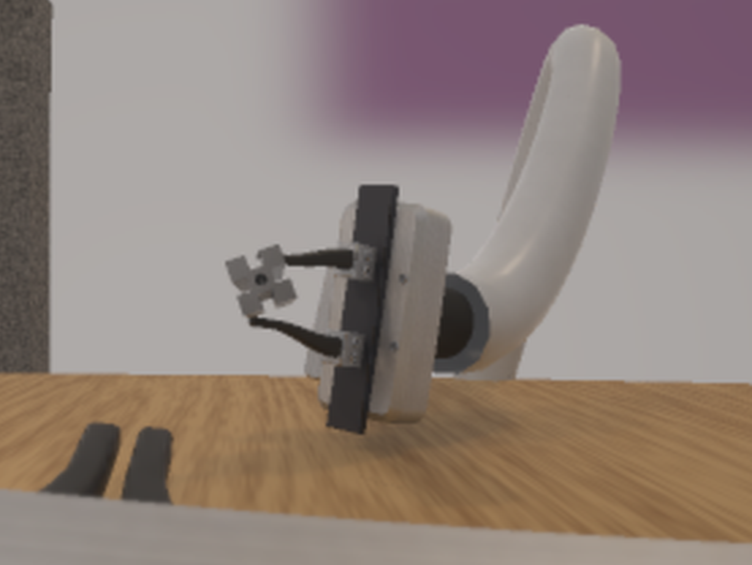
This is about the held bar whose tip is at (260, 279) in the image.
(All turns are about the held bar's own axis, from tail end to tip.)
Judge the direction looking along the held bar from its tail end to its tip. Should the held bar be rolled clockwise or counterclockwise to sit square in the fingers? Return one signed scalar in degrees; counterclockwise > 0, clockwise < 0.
+27
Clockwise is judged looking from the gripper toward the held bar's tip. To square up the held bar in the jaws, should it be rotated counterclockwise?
yes
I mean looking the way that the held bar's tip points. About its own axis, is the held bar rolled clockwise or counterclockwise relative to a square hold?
clockwise
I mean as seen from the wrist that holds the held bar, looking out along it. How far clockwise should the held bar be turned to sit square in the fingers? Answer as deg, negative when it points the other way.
-27
